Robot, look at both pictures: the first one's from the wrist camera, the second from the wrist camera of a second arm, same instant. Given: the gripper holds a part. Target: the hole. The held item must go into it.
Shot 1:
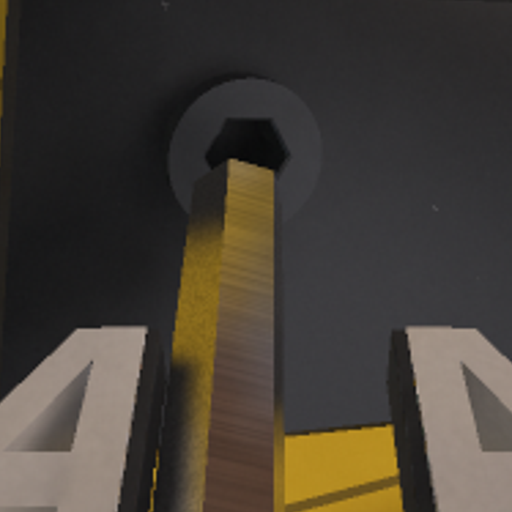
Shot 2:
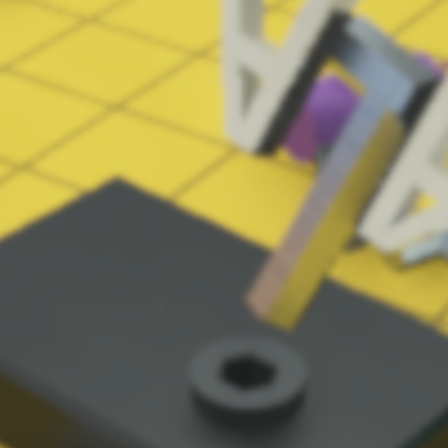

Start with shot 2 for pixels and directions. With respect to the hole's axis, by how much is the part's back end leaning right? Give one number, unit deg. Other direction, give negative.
27
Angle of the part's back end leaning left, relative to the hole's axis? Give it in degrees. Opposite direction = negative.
-27
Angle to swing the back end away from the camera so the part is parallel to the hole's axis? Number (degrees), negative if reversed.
-13
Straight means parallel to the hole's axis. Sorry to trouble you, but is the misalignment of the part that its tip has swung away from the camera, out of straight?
No
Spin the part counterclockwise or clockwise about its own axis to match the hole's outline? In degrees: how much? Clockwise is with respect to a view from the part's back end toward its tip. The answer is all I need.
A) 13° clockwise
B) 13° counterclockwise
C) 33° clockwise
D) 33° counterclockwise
B
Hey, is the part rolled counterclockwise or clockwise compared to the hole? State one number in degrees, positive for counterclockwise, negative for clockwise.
-13
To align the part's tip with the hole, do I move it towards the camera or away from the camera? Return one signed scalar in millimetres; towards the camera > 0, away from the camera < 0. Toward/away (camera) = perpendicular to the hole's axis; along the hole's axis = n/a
-2.0
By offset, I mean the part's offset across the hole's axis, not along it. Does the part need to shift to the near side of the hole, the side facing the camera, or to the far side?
far
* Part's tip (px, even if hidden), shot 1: [238, 190]
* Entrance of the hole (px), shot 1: [247, 157]
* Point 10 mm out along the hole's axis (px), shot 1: [275, 184]
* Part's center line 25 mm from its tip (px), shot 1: [221, 477]
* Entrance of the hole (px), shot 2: [248, 371]
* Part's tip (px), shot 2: [270, 315]
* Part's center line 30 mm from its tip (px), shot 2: [387, 116]
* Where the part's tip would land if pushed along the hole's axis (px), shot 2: [269, 380]
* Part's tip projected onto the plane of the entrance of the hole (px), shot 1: [212, 160]
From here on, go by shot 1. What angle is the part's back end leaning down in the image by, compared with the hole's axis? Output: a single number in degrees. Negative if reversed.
25
